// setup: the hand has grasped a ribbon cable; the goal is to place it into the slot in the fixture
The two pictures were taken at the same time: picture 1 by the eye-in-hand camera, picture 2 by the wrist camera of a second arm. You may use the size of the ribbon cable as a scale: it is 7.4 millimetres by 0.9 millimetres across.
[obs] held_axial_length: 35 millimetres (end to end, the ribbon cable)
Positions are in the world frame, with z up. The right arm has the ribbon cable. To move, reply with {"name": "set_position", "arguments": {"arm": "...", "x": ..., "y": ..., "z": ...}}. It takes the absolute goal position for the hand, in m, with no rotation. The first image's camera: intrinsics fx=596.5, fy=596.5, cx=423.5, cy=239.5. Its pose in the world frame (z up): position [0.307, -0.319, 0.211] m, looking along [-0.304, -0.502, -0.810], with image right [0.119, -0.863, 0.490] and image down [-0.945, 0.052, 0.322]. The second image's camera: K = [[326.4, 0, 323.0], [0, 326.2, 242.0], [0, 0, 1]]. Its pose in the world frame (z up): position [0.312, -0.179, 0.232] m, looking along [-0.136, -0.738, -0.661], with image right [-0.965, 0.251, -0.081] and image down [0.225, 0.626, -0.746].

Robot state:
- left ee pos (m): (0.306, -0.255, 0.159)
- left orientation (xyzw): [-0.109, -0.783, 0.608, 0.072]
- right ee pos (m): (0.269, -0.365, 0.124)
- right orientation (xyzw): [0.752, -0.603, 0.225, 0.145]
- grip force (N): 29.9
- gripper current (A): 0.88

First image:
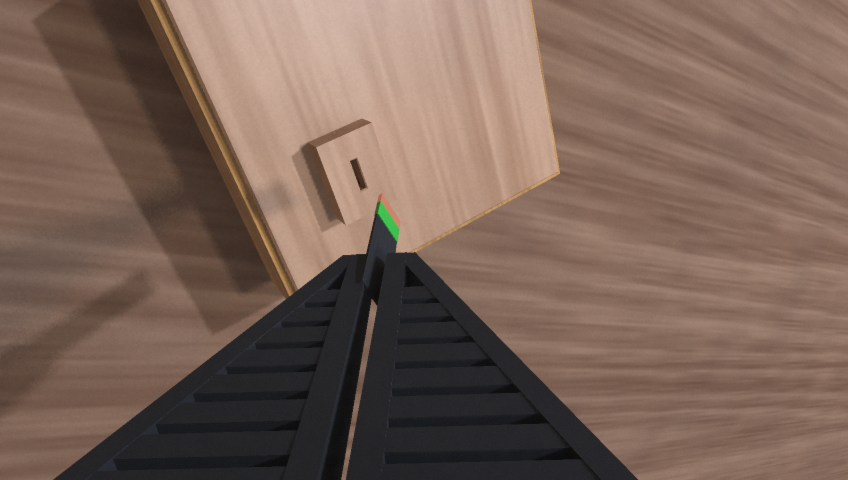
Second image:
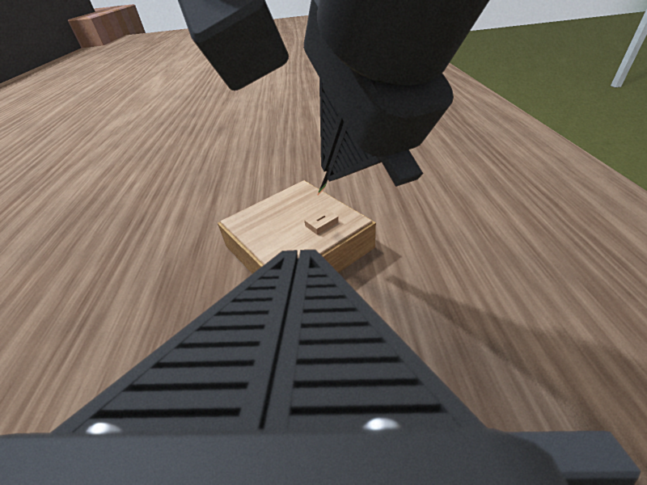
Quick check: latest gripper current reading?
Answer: 0.88 A
